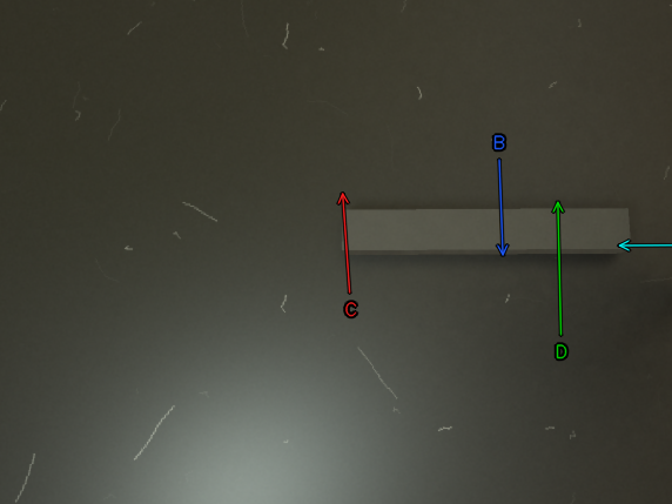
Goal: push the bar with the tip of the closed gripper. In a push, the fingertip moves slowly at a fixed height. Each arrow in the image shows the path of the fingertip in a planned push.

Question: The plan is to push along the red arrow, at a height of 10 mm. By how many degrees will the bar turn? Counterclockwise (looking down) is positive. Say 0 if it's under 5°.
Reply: -20

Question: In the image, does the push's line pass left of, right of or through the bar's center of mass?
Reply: Left of it

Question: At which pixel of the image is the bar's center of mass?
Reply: [483, 232]

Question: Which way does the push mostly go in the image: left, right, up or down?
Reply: up

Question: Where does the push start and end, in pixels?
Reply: From [349, 292] to [342, 193]
